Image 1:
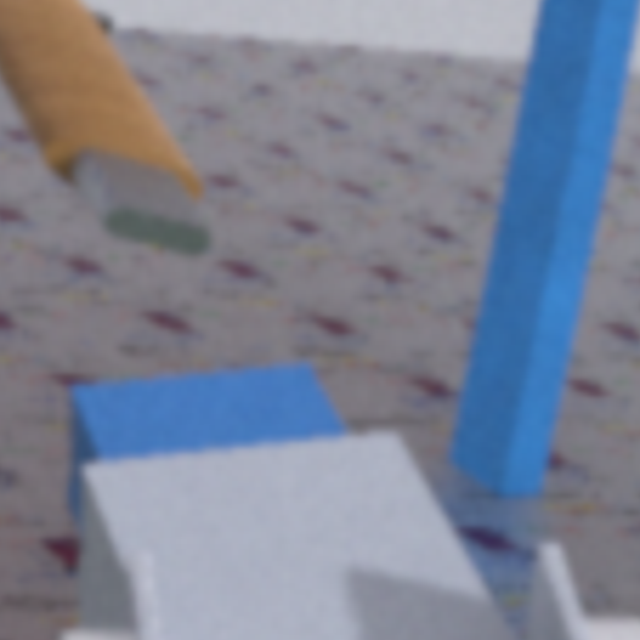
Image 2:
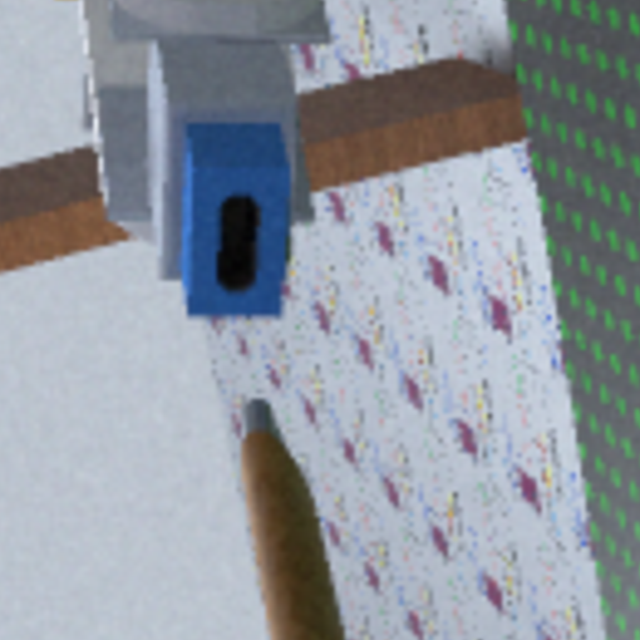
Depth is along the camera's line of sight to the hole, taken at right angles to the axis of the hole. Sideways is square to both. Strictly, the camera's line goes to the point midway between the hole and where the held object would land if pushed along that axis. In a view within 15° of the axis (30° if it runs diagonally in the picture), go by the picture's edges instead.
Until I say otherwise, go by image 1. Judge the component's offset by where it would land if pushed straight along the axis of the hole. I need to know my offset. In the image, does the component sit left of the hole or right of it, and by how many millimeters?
Right of it, 3.5 mm
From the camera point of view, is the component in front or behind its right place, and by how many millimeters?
Behind, 2.0 mm
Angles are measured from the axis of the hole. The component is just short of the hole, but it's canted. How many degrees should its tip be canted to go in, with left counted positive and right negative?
+2°
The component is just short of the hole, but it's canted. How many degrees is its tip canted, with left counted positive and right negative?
-2°
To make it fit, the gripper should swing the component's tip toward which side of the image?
Left
